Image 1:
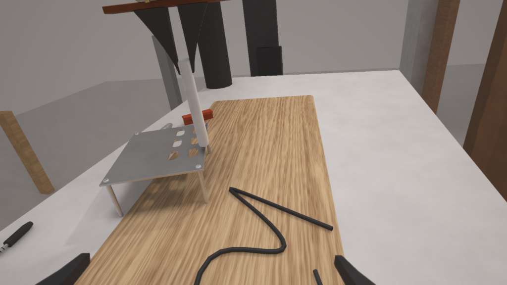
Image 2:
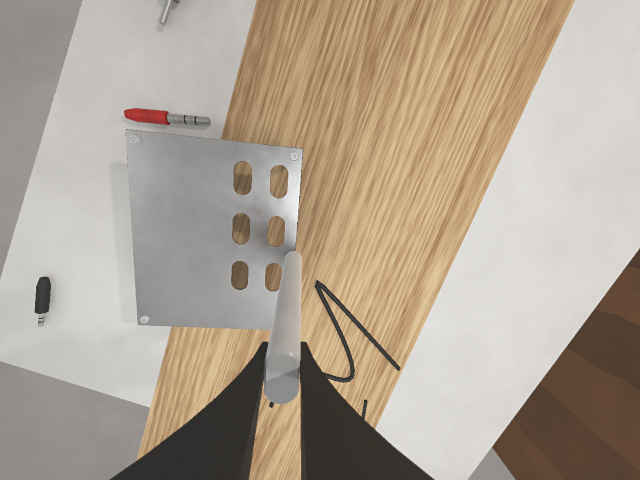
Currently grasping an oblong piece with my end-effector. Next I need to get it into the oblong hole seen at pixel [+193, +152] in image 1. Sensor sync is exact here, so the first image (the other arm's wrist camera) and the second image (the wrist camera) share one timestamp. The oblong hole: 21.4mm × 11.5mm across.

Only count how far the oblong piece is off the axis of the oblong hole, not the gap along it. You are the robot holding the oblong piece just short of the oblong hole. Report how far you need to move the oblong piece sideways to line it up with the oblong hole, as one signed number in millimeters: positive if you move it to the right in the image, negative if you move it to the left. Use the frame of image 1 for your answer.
-14.7 mm
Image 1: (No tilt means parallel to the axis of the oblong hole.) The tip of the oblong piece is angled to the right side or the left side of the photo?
It is angled to the right side.
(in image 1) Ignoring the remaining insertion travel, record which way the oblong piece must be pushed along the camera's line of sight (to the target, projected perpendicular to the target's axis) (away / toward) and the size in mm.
Toward, 9.2 mm
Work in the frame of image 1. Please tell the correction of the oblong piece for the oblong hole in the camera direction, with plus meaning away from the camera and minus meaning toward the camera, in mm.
-9.2 mm
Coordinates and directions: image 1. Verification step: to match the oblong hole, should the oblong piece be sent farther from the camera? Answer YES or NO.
NO
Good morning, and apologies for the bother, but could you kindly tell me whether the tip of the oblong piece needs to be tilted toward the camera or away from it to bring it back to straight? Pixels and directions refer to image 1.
Toward
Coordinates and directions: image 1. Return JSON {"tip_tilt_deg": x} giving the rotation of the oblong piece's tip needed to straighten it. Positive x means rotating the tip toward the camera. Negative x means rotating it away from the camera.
{"tip_tilt_deg": 3}
